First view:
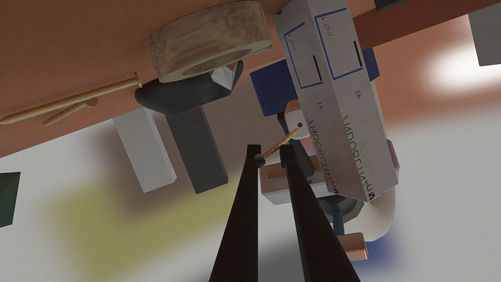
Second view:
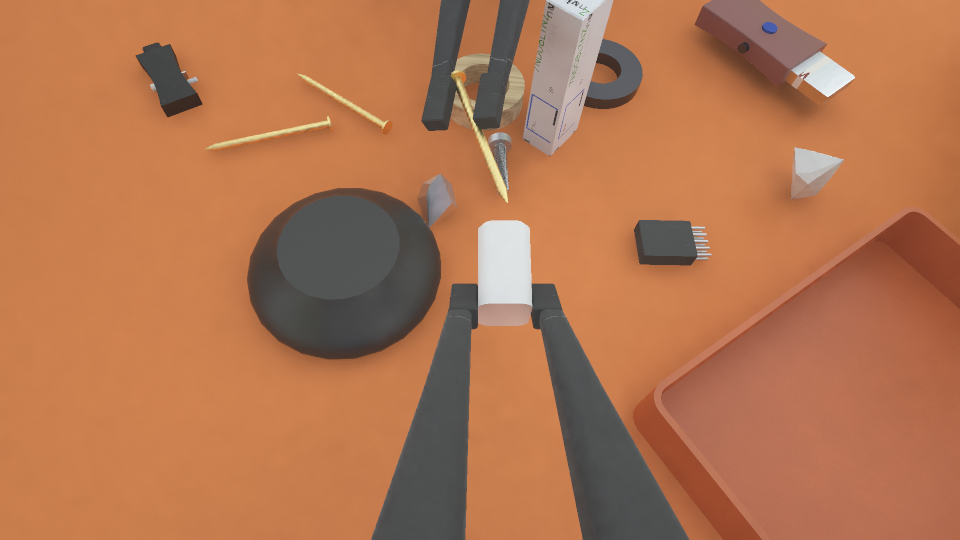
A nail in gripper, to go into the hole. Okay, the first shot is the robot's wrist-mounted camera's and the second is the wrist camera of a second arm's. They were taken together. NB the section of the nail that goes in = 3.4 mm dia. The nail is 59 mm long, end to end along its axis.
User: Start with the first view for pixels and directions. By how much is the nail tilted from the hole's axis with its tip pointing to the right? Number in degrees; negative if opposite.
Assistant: 18.8

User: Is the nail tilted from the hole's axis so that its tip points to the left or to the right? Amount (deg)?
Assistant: right, 18.8°

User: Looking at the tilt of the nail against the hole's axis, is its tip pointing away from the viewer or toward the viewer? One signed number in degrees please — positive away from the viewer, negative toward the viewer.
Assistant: -1.9

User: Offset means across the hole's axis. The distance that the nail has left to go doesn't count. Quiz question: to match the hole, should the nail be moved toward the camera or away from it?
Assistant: Away from it

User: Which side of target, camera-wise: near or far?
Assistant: Near.

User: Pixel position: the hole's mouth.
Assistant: (300, 125)

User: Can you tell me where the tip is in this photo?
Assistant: (299, 128)

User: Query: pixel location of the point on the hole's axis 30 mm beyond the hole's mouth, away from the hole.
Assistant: (298, 139)

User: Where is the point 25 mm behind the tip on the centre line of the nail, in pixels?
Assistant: (284, 140)

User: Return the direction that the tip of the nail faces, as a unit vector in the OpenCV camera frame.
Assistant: [0.50, -0.33, 0.80]

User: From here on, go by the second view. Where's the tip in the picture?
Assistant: (507, 203)

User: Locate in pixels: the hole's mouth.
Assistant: (507, 233)

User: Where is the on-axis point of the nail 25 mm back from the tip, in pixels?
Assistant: (484, 146)

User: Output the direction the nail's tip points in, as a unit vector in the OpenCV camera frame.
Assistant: [0.31, 0.85, -0.43]

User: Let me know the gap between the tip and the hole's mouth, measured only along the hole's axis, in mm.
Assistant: 11.7 mm

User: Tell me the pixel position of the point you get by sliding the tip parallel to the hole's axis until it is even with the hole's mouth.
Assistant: (508, 234)

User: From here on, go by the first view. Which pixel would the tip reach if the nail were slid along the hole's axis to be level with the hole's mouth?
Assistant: (299, 123)
